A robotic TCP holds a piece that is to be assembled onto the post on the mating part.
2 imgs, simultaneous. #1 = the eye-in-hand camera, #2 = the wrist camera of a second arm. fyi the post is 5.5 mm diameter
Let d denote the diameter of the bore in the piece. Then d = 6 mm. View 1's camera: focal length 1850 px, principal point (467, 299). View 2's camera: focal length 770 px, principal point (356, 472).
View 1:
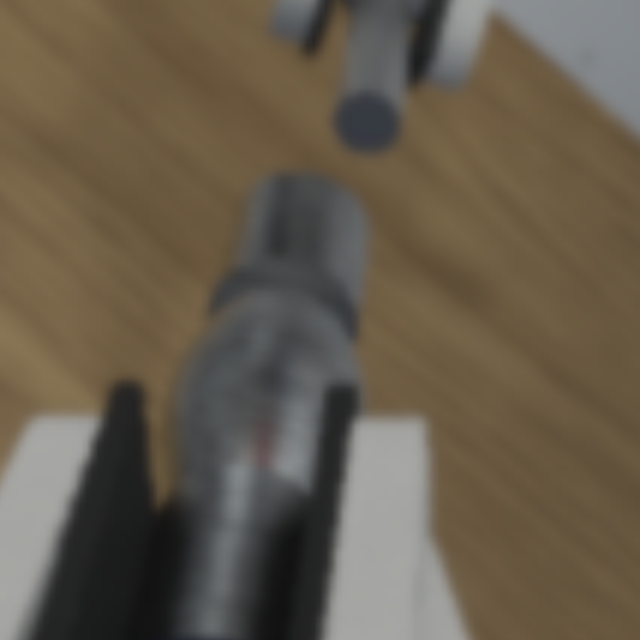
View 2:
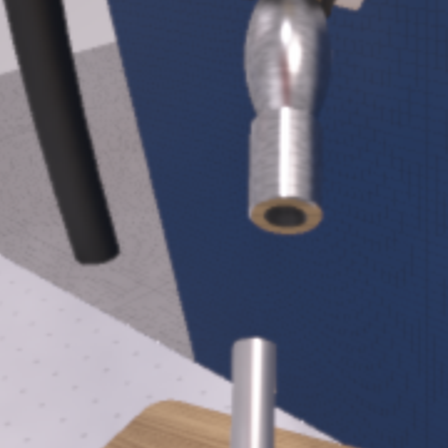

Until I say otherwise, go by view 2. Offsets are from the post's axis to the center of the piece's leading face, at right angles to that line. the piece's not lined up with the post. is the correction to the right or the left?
to the left

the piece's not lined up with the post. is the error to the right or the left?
to the right

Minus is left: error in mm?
3.6 mm
